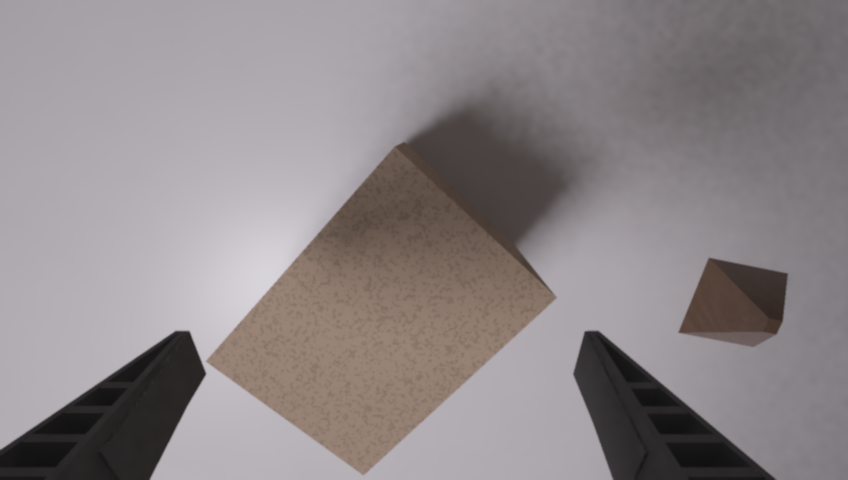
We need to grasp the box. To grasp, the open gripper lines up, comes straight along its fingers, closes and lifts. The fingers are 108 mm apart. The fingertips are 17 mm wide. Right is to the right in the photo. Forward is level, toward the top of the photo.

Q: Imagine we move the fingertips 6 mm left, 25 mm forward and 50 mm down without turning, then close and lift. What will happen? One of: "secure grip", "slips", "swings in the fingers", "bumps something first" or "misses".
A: slips

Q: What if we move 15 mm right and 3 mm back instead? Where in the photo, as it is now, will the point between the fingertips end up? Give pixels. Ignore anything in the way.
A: [442, 363]

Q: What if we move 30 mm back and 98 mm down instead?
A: [405, 305]
